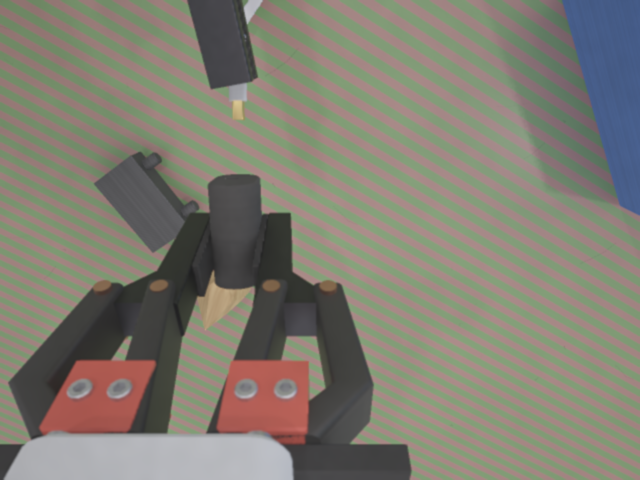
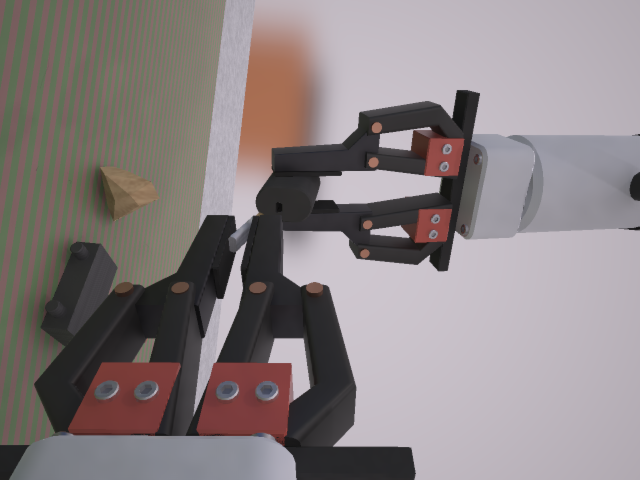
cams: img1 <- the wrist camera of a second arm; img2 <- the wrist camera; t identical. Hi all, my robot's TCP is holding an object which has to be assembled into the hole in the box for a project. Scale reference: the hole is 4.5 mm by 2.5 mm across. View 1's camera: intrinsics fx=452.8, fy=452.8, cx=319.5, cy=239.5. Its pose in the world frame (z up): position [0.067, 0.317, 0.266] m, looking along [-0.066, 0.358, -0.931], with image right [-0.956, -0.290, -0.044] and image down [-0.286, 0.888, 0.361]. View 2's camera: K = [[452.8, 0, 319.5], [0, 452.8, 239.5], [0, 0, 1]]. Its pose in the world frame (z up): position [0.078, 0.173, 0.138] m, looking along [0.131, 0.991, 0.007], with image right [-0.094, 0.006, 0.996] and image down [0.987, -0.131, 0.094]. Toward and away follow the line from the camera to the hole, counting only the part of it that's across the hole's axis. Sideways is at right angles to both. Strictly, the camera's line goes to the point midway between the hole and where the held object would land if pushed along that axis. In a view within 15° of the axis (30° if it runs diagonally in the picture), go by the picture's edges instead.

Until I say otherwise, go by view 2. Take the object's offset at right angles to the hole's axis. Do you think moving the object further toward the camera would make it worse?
Yes
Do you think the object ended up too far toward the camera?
Yes
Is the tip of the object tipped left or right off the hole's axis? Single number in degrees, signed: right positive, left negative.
+8
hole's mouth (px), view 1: (231, 178)
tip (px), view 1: (238, 119)
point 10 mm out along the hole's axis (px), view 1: (230, 147)
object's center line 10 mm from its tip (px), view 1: (237, 87)
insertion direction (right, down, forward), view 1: [0.00, 0.95, 0.30]
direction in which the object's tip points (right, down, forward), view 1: [0.00, 0.99, 0.15]
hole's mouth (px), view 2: (279, 207)
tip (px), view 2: (261, 217)
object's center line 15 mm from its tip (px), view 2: (245, 232)
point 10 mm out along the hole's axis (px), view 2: (274, 216)
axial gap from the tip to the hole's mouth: 18 mm
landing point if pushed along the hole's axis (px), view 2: (271, 201)
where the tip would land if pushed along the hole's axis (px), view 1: (241, 176)
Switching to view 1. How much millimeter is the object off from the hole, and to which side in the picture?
3 mm to the right
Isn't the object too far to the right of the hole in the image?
Yes
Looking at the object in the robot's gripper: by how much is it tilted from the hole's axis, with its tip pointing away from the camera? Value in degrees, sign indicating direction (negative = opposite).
-9
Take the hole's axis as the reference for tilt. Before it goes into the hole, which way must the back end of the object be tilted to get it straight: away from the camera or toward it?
The back end must be tilted 9° toward the camera.
